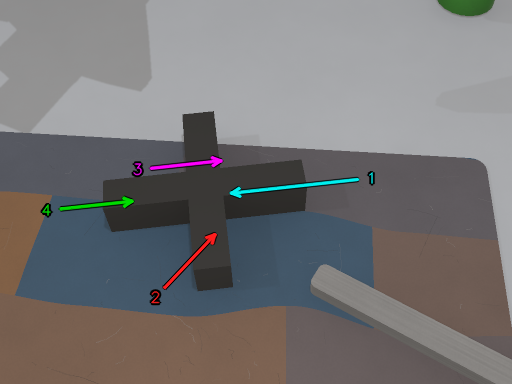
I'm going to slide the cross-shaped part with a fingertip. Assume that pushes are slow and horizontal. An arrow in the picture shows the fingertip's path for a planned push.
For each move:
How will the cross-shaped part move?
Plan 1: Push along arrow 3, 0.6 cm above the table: It slides, and turns clockwise by about 25° (seen from above).
